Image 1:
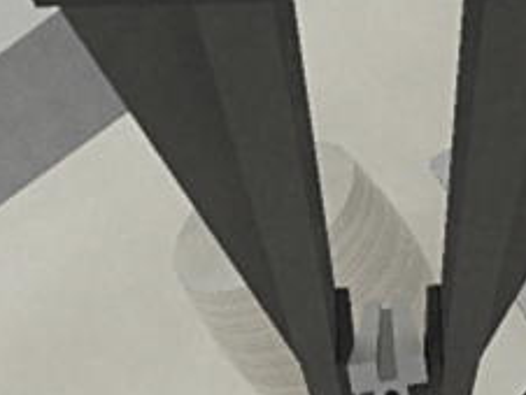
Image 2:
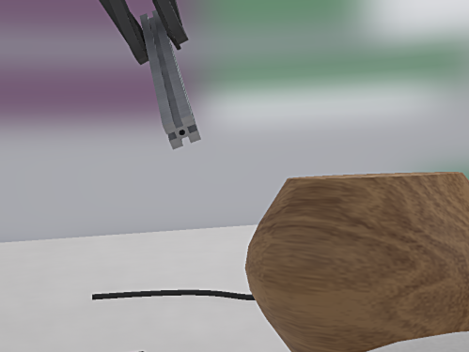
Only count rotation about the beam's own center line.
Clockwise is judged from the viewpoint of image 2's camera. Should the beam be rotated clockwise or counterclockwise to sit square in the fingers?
Counterclockwise

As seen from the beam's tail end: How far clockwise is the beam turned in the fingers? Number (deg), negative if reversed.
-8

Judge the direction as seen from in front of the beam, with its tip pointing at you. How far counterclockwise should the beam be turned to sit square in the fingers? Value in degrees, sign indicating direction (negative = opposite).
8
